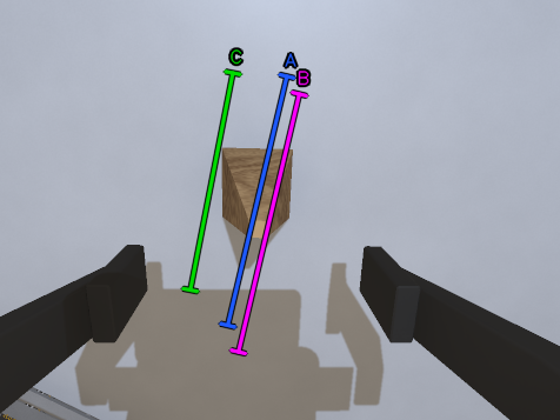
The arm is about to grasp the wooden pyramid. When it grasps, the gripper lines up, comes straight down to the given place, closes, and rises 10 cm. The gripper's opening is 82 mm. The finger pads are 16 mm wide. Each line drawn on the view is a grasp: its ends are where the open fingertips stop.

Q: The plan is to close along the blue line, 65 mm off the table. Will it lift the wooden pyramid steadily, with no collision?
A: Yes.
